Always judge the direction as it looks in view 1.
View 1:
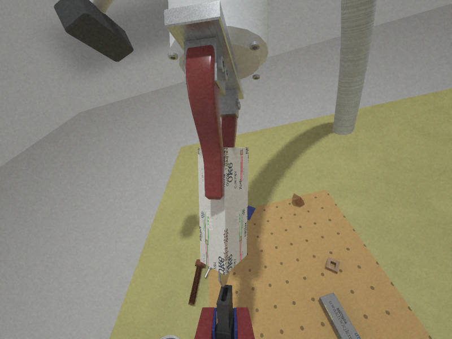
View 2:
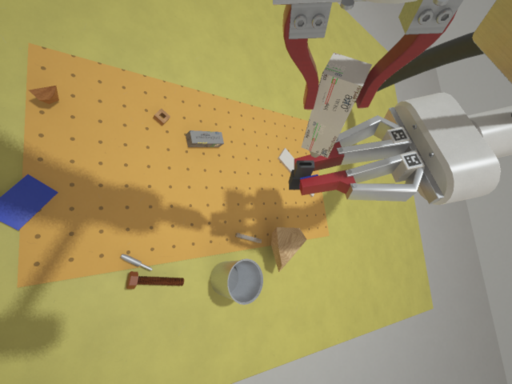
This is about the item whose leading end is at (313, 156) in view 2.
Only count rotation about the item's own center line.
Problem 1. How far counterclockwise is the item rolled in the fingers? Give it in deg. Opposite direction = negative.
-26.9
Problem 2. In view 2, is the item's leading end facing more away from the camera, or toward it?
away
